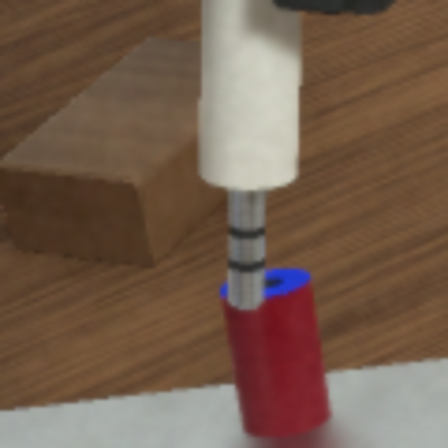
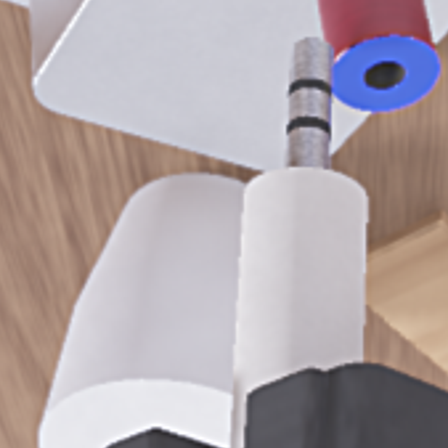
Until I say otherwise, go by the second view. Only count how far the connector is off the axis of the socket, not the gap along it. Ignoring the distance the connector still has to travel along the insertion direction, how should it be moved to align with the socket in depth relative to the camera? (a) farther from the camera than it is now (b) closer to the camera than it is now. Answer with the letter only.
a

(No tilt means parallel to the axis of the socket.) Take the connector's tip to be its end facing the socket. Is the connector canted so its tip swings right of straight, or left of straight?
Right

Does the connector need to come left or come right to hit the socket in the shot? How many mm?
Right, 5.4 mm

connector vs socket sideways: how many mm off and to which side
5.4 mm, left

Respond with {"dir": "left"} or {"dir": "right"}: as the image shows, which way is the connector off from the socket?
{"dir": "left"}

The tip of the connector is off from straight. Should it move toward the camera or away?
away

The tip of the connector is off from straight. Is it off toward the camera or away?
toward

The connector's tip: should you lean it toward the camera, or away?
away
